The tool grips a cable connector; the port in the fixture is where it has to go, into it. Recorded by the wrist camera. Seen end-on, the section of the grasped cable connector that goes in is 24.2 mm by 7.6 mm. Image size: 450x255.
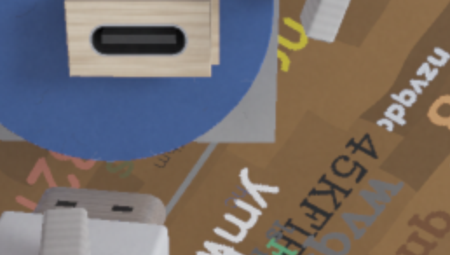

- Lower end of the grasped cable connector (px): (103,206)
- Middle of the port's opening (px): (138,40)
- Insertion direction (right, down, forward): [0.07, -0.46, 0.88]
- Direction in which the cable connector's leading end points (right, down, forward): [0.22, -0.49, 0.84]
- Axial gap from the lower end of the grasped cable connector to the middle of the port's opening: 80 mm
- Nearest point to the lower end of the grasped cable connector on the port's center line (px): (101,202)
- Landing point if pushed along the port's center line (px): (139,43)
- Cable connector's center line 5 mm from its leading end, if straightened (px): (100,220)
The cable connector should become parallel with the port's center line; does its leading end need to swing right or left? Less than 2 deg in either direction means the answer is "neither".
Left
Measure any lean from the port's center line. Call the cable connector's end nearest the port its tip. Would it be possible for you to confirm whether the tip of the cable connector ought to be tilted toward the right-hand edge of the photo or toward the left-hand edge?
It ought to be tilted toward the left-hand edge.
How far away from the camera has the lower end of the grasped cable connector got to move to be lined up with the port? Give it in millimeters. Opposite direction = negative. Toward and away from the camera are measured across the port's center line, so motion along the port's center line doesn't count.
-1
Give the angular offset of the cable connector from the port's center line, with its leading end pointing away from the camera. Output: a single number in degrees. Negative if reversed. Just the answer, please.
-4
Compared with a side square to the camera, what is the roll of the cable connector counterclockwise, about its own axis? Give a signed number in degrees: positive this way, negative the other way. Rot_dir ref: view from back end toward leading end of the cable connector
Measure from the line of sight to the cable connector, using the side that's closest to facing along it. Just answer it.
25
